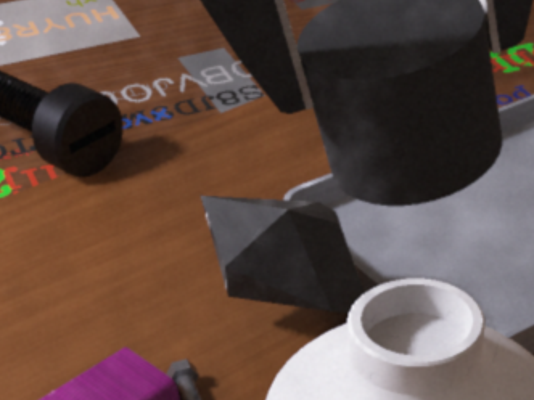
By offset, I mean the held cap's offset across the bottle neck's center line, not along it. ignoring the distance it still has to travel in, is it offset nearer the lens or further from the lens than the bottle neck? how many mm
nearer the lens, 2 mm

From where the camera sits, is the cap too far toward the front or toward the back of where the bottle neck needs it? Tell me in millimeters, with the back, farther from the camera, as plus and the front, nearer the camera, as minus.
-2 mm

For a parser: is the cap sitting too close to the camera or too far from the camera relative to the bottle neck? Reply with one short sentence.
It is too close to the camera.

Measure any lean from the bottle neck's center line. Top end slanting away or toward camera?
toward

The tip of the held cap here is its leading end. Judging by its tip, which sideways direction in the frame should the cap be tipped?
Left

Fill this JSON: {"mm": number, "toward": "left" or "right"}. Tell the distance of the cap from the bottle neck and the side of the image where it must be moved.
{"mm": 1, "toward": "right"}

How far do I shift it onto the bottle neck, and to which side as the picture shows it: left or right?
1 mm to the right
